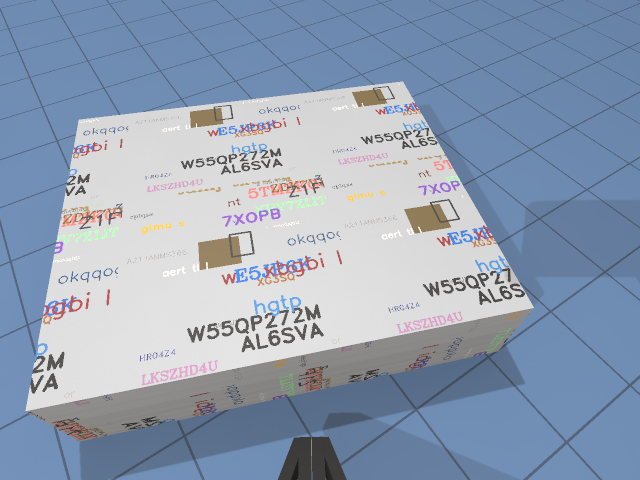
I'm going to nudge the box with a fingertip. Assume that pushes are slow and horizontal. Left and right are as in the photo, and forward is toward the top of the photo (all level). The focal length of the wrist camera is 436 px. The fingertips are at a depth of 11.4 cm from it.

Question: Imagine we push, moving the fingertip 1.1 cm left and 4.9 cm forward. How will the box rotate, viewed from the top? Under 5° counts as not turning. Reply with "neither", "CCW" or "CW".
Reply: neither
